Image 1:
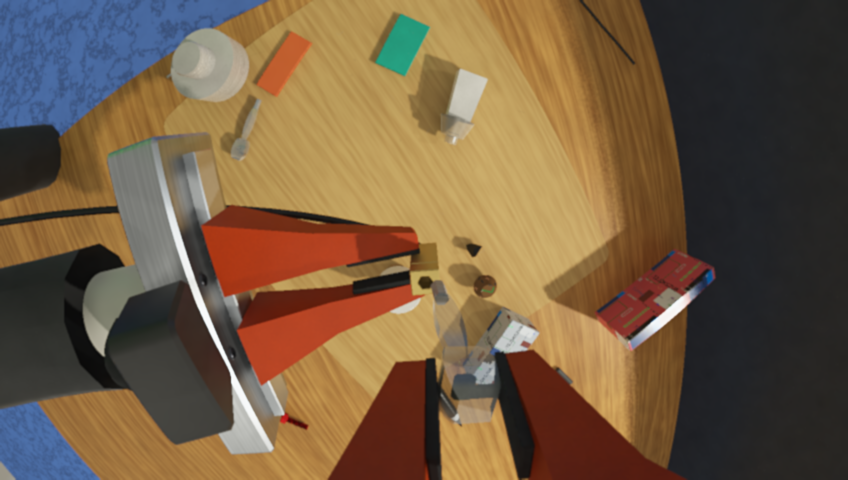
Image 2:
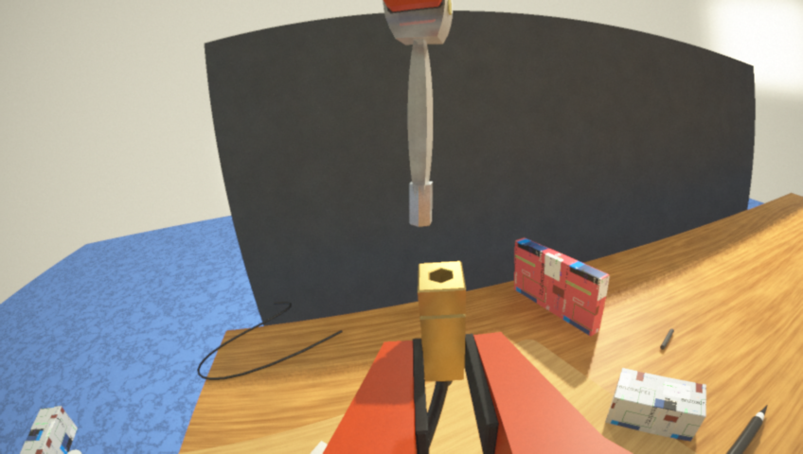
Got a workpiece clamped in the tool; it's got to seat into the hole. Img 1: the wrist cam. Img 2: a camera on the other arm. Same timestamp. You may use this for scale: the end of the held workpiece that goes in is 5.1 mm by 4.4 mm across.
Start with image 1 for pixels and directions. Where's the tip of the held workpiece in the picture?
(437, 285)

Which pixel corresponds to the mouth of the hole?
(425, 282)

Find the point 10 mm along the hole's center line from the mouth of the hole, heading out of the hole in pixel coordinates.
(425, 294)

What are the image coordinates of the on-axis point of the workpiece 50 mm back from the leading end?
(468, 389)

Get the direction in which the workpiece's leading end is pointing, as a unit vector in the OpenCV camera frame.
[-0.12, -0.36, 0.92]

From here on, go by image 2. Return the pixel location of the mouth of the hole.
(440, 275)

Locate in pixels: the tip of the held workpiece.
(420, 222)

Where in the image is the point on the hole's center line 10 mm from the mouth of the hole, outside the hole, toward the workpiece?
(438, 235)

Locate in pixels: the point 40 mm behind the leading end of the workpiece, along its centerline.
(420, 35)

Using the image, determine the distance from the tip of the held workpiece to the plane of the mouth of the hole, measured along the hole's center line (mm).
11 mm

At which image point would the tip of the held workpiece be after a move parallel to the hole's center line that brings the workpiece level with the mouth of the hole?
(424, 264)

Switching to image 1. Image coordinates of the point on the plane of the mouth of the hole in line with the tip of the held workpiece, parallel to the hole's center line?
(436, 272)

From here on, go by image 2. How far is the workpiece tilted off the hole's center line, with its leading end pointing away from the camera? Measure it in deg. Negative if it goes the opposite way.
-6

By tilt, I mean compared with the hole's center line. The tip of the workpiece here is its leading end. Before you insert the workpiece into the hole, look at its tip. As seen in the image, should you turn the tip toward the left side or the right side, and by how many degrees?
The right side, 4 degrees

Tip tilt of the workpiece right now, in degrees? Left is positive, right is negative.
+4°

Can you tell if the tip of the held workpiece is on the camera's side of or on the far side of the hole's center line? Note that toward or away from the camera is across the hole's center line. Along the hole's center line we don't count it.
Far side

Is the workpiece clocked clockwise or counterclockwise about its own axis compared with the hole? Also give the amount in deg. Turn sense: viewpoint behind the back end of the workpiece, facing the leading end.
Clockwise, 10°

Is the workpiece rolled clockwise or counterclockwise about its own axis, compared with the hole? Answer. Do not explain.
Clockwise

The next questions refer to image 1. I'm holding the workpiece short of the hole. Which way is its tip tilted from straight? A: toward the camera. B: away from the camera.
A

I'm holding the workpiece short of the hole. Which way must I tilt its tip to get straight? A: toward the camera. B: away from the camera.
B
